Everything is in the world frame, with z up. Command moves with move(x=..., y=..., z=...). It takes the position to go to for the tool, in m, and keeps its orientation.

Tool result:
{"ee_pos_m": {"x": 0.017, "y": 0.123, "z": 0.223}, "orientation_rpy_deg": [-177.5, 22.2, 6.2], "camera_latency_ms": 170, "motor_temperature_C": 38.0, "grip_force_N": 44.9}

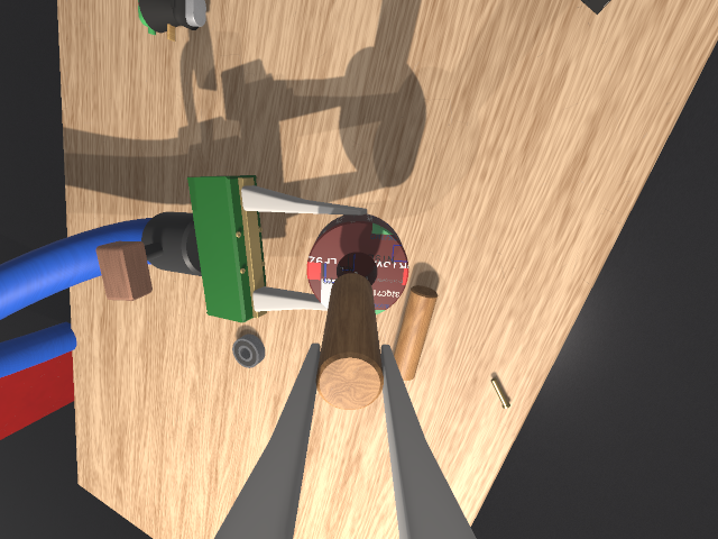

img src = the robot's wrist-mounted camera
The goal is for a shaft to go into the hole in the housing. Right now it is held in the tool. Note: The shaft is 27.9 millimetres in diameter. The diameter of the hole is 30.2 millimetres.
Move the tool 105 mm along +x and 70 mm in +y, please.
move(x=0.122, y=0.193, z=0.223)

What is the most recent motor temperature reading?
38.0 C
